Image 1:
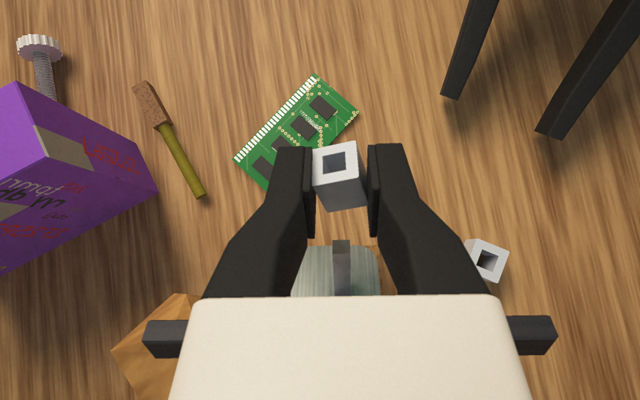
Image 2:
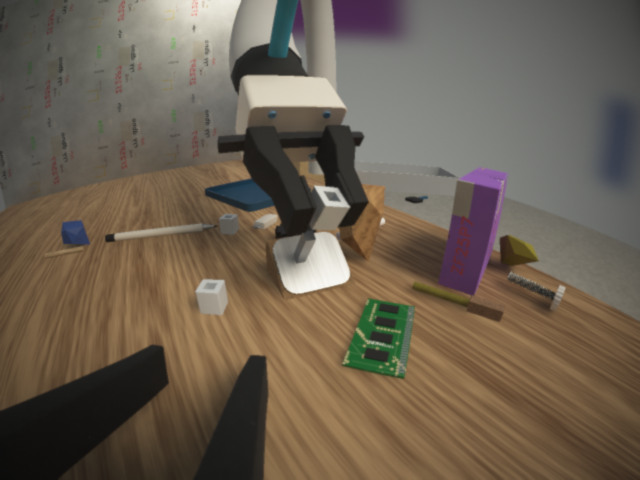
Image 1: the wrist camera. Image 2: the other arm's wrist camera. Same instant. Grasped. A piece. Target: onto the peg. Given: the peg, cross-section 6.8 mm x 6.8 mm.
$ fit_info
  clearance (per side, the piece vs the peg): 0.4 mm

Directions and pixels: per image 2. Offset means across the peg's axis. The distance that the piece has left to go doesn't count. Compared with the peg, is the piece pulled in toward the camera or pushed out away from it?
Pulled in
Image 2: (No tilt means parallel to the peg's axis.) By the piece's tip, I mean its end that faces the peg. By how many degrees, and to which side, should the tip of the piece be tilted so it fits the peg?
4° to the right
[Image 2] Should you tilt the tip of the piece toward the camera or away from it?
away
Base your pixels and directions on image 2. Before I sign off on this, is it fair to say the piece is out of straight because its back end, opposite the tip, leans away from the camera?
Yes
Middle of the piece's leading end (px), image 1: (346, 191)
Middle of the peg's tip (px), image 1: (341, 246)
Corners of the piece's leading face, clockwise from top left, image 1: (325, 178), (366, 170), (369, 205), (326, 213)
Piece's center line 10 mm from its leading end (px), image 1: (339, 174)
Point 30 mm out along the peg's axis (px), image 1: (339, 190)
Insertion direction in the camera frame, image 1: [0.05, 0.70, 0.71]
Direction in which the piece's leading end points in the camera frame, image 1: [0.29, 0.54, 0.79]
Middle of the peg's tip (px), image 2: (309, 235)
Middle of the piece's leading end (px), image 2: (318, 219)
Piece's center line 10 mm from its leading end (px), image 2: (326, 206)
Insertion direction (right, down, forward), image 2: [-0.26, 0.51, 0.82]
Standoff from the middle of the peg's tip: 25 mm
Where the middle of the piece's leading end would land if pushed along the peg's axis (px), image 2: (308, 243)
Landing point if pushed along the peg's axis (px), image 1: (347, 236)
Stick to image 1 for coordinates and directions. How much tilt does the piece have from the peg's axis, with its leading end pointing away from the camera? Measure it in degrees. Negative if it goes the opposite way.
11
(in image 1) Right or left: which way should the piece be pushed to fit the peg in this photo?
It should be pushed to the left.
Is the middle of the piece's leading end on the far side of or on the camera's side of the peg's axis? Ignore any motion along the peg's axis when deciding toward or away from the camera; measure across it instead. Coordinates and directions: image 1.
Far side
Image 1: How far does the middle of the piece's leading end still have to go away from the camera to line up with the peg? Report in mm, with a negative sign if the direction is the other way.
-5
